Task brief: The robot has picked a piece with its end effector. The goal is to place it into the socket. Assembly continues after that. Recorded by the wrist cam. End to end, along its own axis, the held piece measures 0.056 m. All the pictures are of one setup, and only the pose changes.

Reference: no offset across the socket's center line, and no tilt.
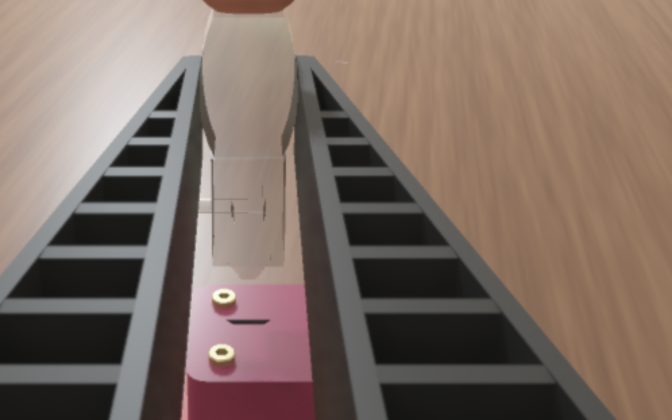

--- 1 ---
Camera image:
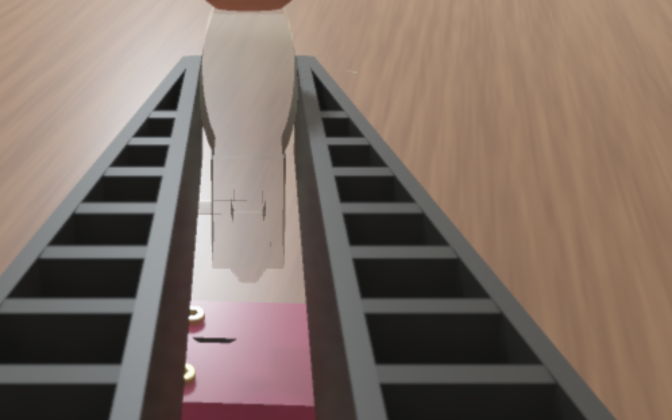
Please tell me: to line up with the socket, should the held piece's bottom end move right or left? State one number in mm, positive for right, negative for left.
-5.7

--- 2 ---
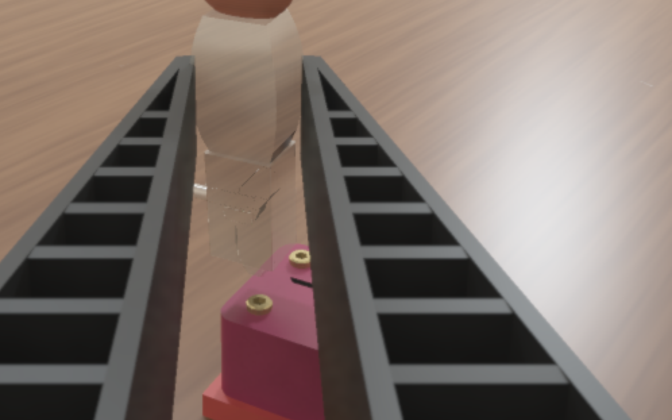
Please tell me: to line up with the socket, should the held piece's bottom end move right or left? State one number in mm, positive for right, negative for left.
9.2

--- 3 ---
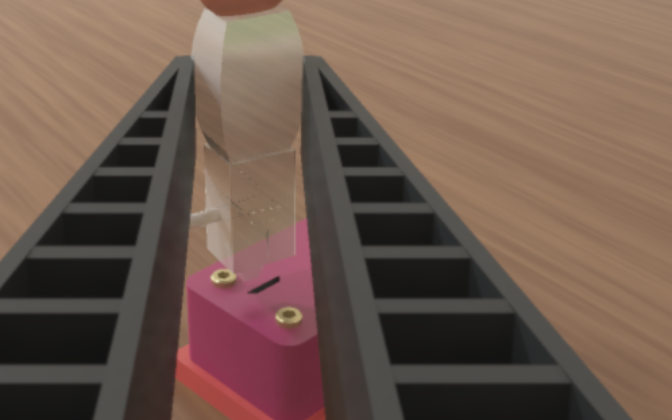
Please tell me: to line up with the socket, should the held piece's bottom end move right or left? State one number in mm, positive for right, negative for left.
2.4

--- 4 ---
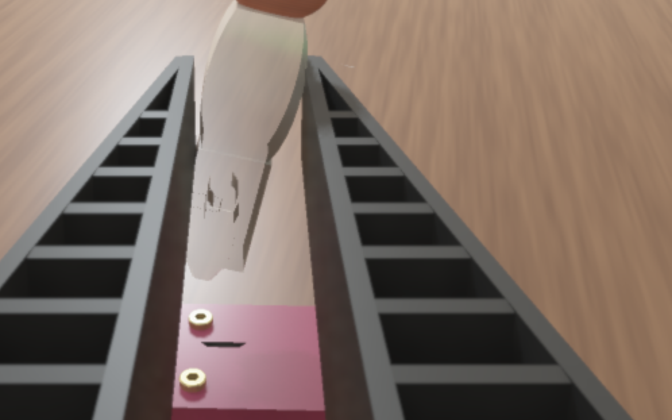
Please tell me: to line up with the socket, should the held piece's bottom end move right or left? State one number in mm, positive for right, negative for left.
3.5

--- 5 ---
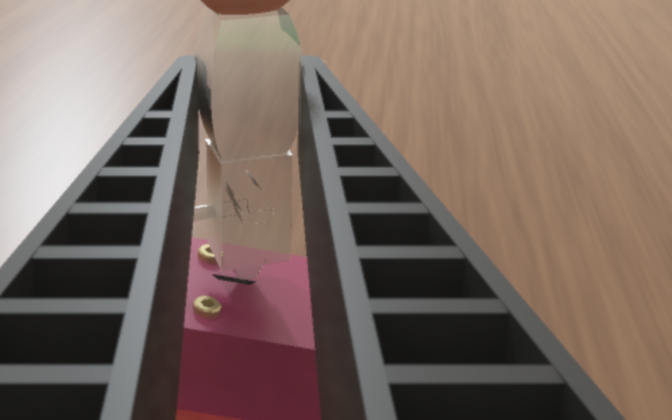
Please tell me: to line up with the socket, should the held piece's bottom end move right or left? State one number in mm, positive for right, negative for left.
-2.3

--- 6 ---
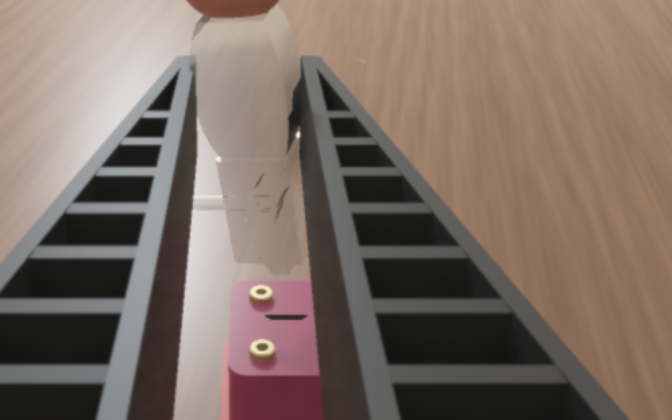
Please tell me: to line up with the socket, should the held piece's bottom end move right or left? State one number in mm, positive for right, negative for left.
1.1

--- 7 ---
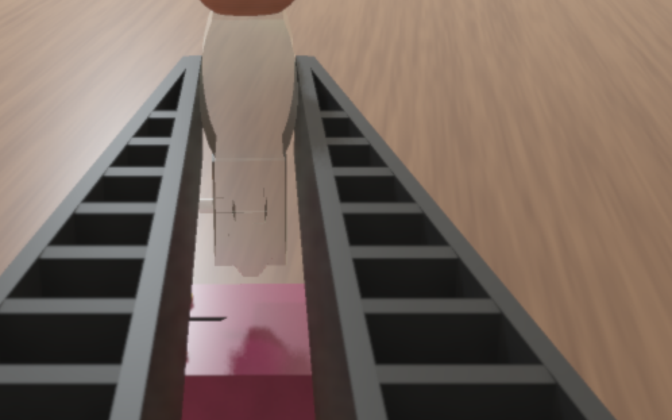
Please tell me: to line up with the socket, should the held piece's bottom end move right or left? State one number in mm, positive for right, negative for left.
-7.7
